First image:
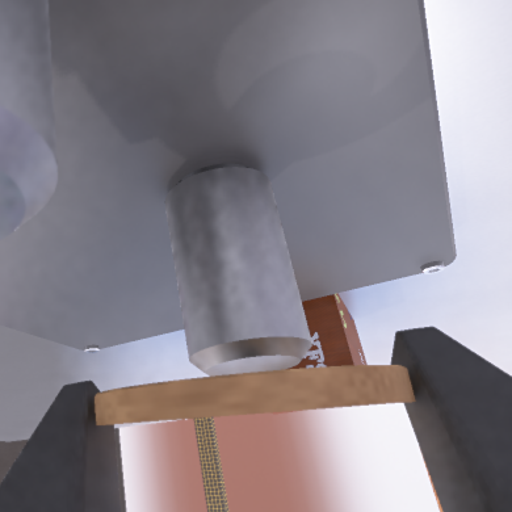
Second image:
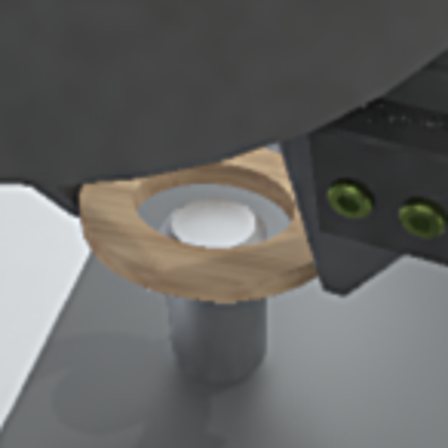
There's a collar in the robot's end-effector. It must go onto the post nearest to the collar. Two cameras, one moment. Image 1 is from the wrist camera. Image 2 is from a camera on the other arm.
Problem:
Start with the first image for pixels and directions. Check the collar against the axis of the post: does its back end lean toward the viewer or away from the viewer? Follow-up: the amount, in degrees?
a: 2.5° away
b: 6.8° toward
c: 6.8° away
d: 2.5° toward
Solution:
c
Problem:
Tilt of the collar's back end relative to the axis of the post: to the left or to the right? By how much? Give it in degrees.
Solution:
Left, 1.8°
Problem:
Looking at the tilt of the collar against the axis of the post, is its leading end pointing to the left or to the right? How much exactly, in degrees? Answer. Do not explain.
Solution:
Right, 1.8°
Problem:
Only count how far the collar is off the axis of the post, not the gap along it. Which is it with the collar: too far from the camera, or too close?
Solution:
Too close to the camera, 3.2 mm.
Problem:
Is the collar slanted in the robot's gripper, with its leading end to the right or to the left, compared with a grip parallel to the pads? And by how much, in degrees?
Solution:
Right, 3.2°
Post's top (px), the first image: (251, 367)
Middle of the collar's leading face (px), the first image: (240, 383)
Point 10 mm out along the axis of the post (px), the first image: (266, 440)
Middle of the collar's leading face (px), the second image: (214, 224)
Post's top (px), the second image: (213, 222)
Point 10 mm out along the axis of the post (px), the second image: (211, 171)
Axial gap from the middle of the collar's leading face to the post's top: 2.6 mm
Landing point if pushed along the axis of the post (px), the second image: (214, 237)
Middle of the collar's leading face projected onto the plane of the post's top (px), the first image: (236, 364)
